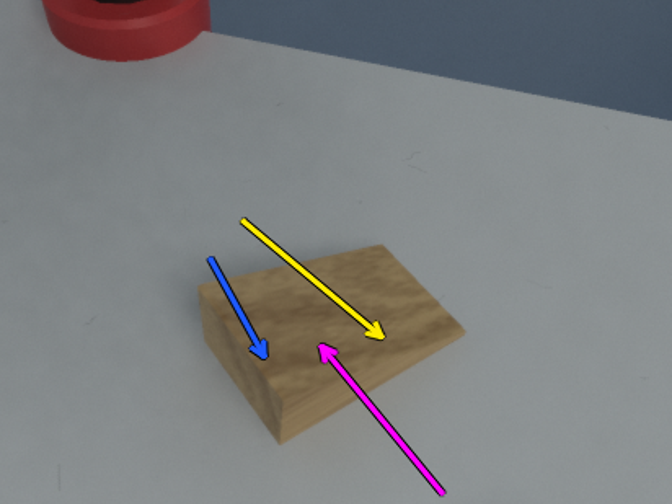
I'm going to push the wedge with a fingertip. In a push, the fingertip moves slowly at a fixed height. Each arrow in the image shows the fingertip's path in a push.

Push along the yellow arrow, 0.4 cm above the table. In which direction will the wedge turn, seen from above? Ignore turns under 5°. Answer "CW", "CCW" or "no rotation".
CW
